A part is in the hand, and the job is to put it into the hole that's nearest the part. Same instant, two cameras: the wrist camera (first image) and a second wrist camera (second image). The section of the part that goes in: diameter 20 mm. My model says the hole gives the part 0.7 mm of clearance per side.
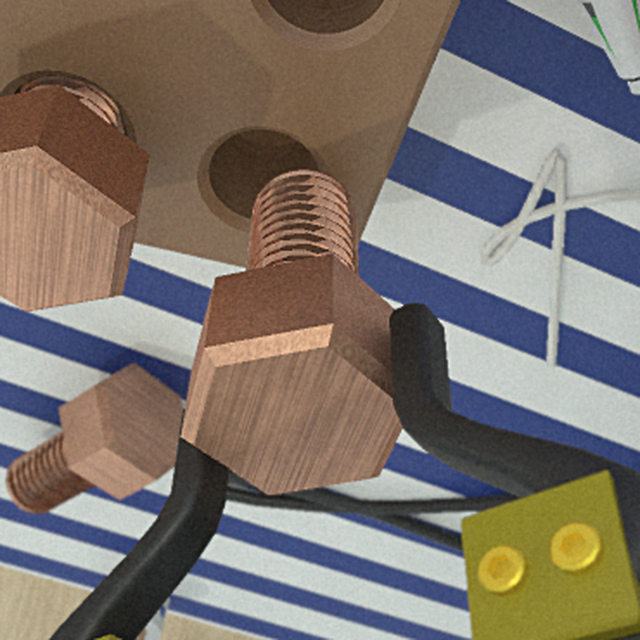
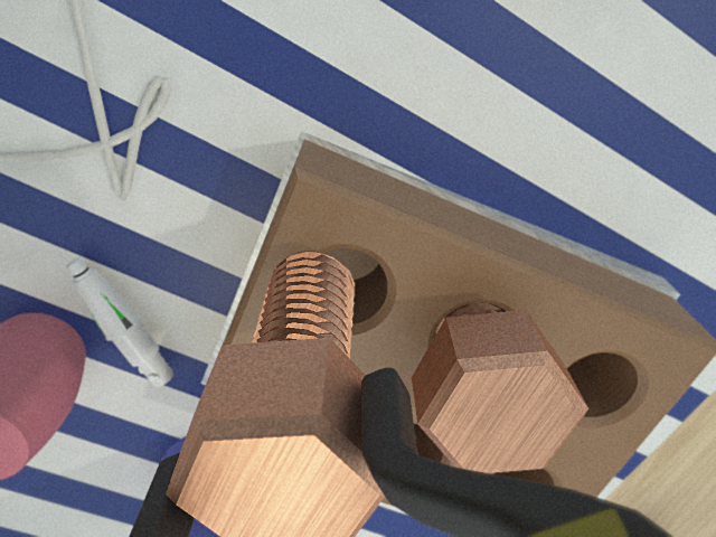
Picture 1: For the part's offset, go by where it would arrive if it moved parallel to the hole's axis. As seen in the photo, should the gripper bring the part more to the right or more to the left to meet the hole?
It should bring it more to the left.

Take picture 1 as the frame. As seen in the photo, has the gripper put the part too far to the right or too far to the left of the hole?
It has put it too far to the right.

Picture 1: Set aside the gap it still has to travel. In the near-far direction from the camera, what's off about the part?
It's too far from the camera.

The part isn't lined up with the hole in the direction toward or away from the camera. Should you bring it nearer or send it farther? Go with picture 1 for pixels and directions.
Nearer

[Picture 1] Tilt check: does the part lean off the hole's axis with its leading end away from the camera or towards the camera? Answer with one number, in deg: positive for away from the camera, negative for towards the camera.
+7

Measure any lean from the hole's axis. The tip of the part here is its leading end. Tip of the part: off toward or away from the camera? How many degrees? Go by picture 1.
Away, 7°

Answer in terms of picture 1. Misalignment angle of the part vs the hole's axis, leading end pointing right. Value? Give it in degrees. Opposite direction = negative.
0
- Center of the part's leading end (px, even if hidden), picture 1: x=304, y=213
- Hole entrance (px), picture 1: x=263, y=183
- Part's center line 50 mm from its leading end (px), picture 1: x=298, y=389
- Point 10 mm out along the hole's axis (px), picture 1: x=260, y=217
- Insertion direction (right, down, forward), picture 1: [0.00, -0.77, 0.64]
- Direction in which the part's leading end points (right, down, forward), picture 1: [-0.01, -0.68, 0.73]
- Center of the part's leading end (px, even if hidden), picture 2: x=312, y=284
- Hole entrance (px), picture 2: x=344, y=291
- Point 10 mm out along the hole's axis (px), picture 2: x=343, y=312
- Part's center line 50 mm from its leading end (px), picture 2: x=283, y=457
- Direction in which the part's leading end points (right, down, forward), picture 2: [0.03, -0.54, 0.84]
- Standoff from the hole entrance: 4.5 mm
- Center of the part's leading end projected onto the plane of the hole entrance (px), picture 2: x=313, y=276
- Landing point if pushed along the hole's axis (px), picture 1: x=305, y=198

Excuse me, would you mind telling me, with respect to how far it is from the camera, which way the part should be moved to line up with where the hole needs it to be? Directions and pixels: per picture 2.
Farther from the camera

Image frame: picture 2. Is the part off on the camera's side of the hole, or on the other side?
the camera's side
